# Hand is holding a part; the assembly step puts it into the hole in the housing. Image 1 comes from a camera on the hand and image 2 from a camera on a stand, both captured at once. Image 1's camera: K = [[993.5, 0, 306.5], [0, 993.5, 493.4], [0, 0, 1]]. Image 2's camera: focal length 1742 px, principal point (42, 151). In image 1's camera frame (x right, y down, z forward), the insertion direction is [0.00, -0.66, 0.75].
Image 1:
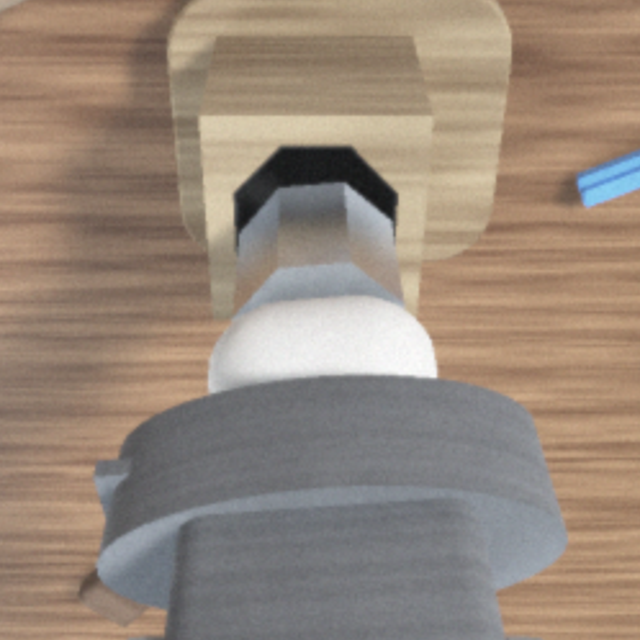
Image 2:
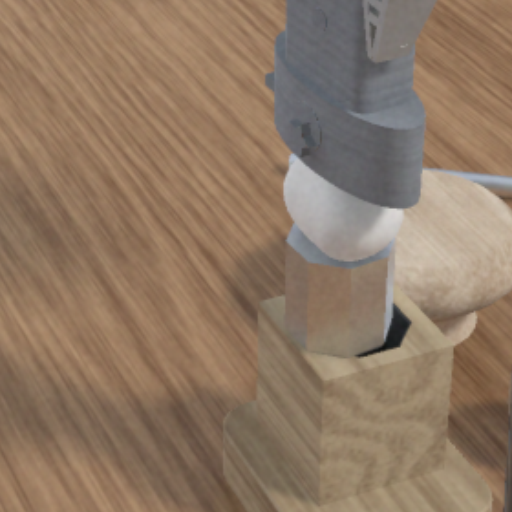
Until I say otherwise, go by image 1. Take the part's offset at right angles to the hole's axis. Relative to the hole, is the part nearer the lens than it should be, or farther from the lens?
Farther
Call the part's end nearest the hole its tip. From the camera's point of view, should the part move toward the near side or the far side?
Toward the near side.
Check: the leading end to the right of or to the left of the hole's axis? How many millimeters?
right, 0.3 mm
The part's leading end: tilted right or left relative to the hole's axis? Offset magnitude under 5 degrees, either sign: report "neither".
neither
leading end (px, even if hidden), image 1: (317, 252)
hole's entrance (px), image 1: (315, 225)
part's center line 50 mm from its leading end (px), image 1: (324, 419)
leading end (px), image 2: (338, 327)
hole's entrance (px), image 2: (353, 323)
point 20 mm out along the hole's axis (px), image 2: (356, 262)
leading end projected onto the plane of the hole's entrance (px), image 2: (337, 328)
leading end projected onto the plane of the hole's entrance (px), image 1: (317, 251)
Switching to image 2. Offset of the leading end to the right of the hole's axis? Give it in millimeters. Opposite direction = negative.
-4.2
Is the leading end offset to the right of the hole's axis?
no
